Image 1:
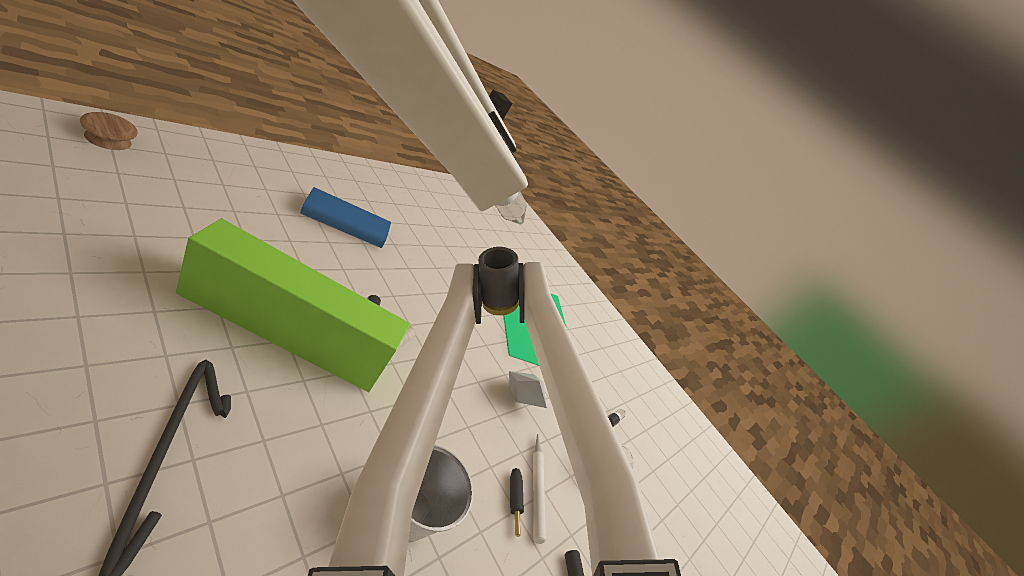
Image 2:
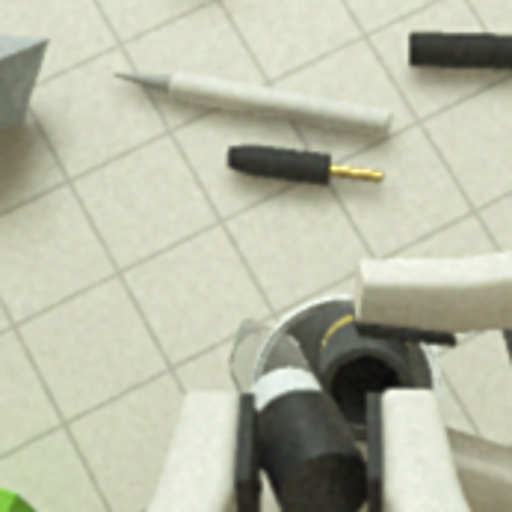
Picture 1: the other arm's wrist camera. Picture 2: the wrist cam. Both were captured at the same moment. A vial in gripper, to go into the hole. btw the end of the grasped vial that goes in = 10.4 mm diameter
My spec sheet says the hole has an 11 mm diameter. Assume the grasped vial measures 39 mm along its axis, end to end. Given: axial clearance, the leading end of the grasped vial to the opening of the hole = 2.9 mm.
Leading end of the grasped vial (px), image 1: (520, 221)
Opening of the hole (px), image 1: (498, 258)
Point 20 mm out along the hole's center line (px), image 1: (495, 211)
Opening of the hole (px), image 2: (365, 392)
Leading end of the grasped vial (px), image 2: (248, 325)
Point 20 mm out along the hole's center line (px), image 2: (366, 431)
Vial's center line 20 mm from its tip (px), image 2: (285, 405)
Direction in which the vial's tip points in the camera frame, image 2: [-0.34, -0.60, 0.73]
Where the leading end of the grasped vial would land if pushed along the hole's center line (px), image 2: (249, 321)
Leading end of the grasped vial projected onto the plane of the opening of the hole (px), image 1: (520, 227)

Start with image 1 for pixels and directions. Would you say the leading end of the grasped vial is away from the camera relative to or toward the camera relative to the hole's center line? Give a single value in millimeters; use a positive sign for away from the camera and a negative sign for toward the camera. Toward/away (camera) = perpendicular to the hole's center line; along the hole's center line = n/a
18

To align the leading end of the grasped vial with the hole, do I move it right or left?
Left

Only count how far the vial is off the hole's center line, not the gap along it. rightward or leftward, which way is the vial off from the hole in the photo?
rightward

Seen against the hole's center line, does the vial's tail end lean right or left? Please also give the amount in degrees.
Left, 18.1 degrees

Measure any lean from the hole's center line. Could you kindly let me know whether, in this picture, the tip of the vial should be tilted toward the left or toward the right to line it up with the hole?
The tip should be tilted toward the left.

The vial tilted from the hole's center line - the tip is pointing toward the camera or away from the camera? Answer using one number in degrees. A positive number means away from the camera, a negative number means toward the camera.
21.3

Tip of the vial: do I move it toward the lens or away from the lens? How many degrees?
Toward the lens, 21.3°
